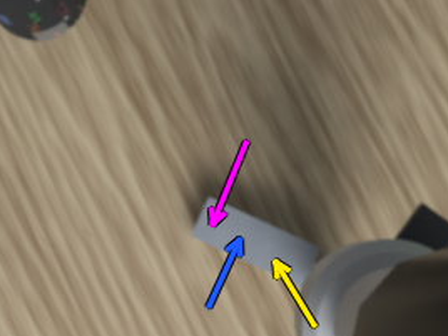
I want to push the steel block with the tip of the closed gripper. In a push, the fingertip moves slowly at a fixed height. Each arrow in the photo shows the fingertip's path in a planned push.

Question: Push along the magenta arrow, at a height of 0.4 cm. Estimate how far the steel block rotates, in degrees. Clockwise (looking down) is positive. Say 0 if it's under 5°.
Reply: -27
